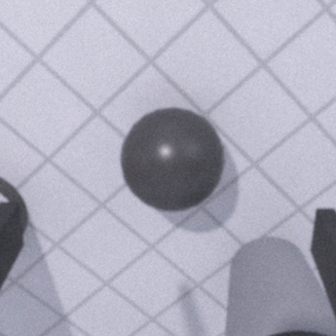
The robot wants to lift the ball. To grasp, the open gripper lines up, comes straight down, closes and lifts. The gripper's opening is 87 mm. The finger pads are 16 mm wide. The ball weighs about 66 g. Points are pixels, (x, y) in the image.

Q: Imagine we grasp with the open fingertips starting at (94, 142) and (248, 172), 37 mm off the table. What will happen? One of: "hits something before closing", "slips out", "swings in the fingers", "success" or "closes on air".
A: success
